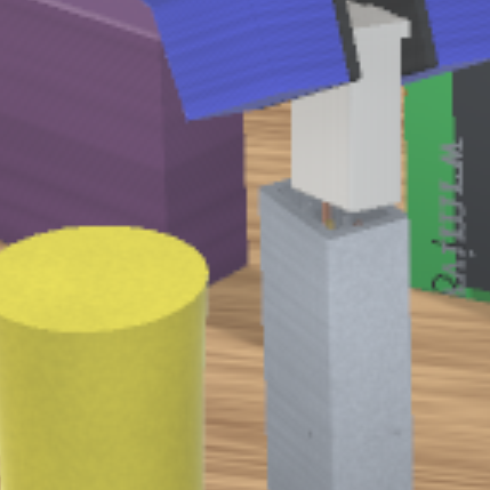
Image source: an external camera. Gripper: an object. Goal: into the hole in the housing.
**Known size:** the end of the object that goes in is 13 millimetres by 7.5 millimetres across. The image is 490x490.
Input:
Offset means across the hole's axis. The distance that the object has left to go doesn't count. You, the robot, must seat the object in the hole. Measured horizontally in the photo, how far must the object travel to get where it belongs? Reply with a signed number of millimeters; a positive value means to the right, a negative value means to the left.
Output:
-1 mm

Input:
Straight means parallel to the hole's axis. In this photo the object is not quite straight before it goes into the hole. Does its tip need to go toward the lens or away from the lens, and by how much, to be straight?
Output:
Away from the lens, 9°

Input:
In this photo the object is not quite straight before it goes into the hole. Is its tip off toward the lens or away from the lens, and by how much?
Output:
Toward the lens, 9°
